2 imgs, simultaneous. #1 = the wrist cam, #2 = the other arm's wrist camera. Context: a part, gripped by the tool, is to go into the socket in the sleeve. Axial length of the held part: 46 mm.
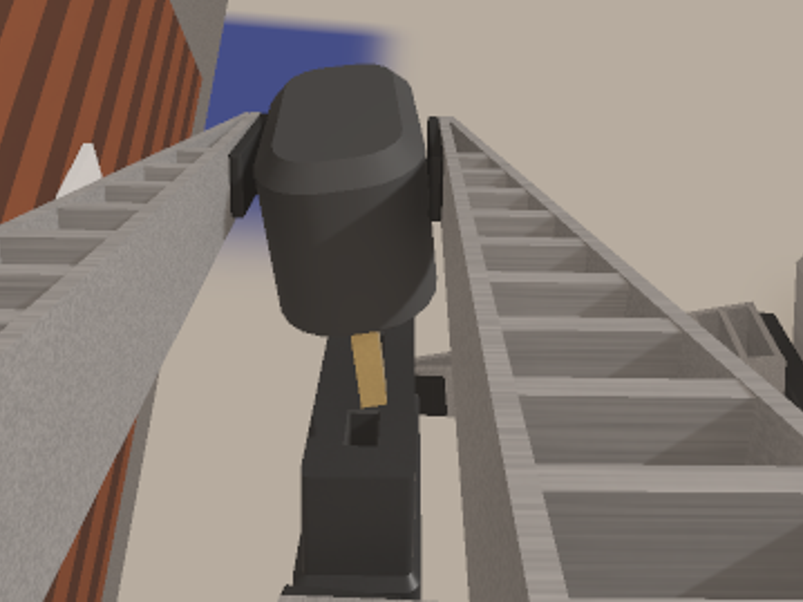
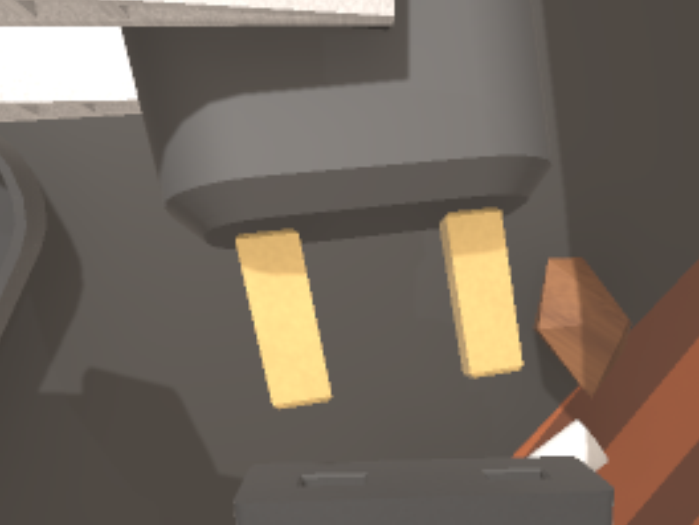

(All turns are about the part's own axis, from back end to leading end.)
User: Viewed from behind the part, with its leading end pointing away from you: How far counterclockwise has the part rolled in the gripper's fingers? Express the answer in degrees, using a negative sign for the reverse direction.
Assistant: 6
